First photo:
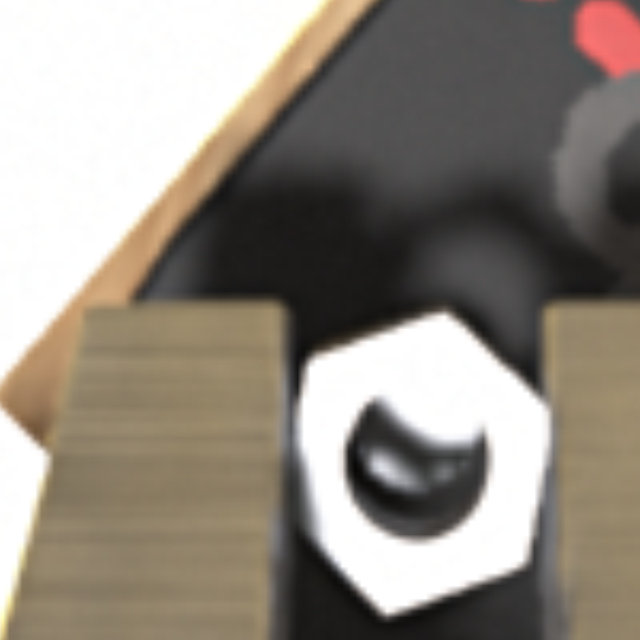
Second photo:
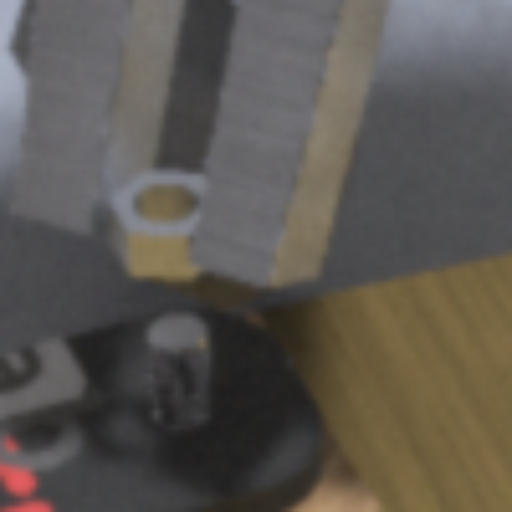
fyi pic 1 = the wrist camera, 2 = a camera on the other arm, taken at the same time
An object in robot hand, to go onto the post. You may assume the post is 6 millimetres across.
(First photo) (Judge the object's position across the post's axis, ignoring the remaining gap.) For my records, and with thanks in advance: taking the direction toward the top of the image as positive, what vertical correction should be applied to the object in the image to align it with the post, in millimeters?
-0.8 mm
